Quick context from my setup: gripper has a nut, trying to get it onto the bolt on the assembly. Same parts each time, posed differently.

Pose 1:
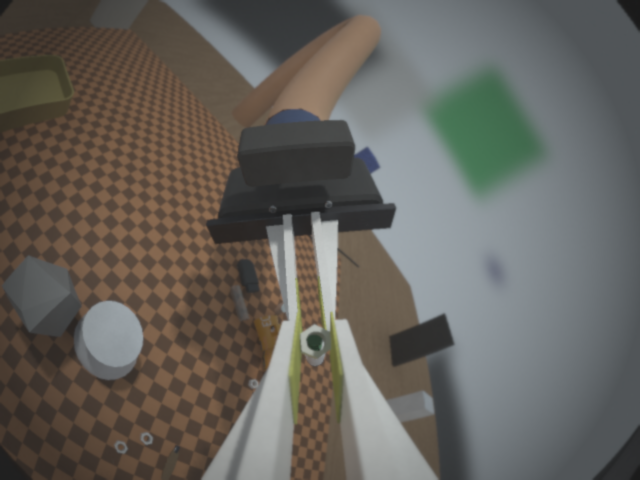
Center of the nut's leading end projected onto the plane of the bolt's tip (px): (314, 344)

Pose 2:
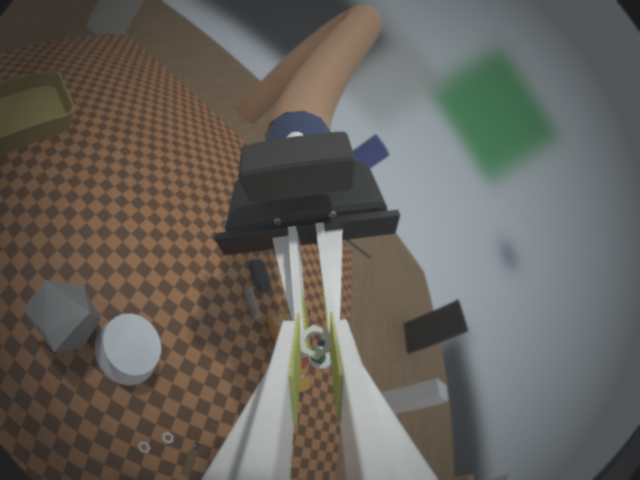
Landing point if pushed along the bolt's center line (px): (317, 346)

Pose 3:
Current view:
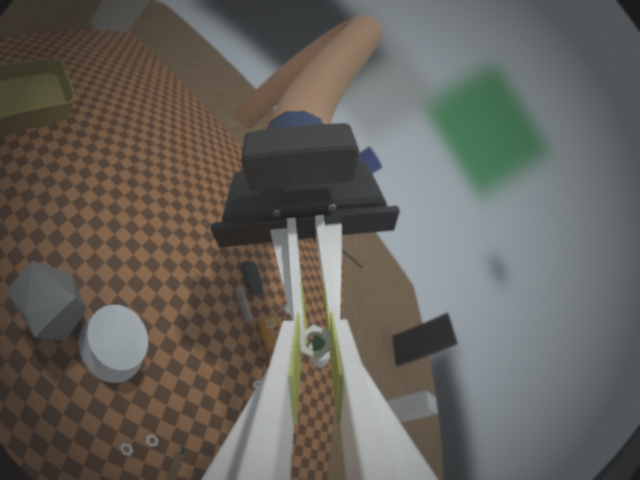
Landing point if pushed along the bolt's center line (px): (315, 344)

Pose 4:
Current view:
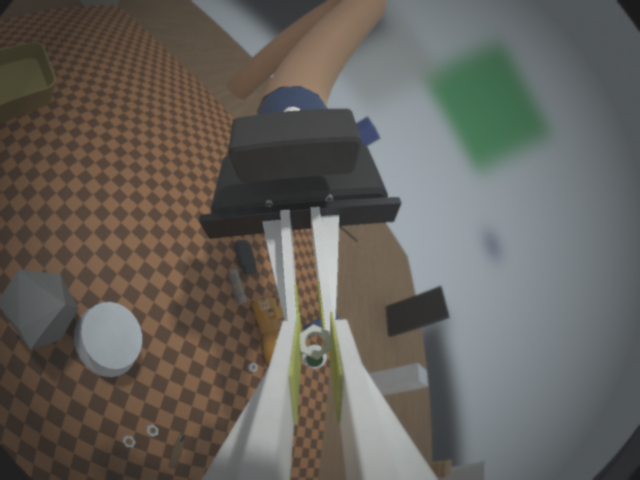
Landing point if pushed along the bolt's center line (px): (315, 343)

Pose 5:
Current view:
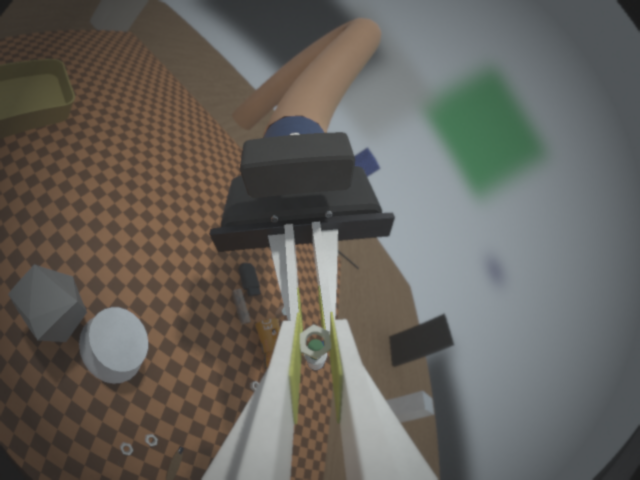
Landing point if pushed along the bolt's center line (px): (315, 346)

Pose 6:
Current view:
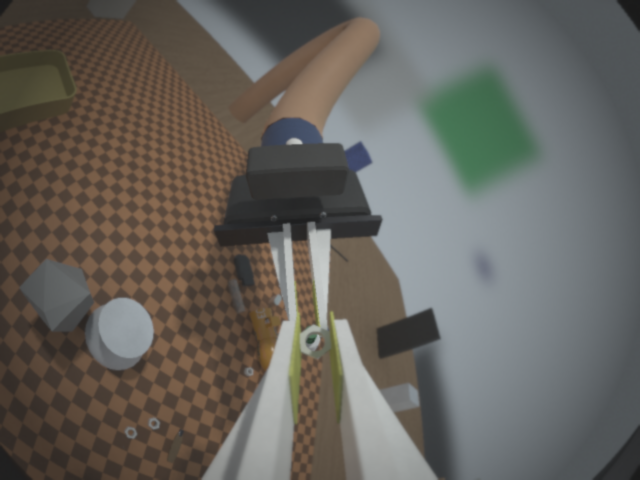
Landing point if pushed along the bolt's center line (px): (312, 350)

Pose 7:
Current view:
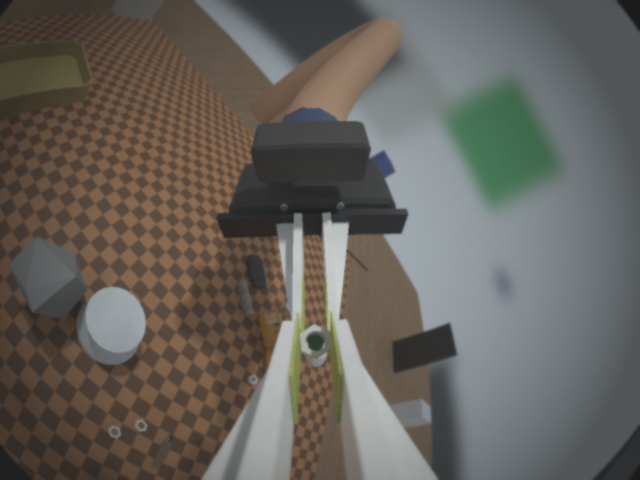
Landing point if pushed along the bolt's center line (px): (314, 343)
